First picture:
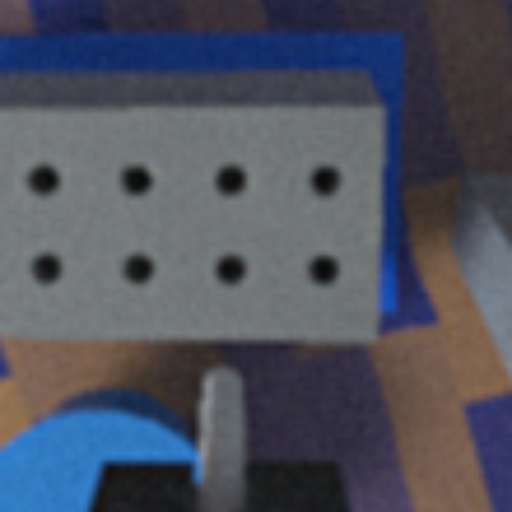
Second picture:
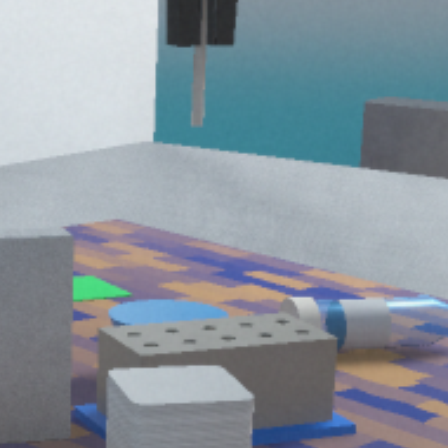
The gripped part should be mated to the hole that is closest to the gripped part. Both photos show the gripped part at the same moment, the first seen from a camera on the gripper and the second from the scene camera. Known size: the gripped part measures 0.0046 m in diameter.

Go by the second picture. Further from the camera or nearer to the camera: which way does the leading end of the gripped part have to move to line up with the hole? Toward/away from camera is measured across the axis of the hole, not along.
Nearer
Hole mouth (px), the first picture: (232, 180)
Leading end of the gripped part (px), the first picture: (223, 385)
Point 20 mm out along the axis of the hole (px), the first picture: (231, 211)
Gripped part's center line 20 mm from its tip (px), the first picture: (221, 460)
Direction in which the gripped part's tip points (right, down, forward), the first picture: [0.07, -0.26, 0.96]
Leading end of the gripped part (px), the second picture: (196, 125)
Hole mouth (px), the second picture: (189, 341)
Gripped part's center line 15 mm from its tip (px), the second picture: (198, 86)
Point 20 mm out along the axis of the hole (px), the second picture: (191, 292)
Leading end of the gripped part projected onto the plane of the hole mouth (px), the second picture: (188, 339)
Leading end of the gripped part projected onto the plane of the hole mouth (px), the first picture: (228, 193)
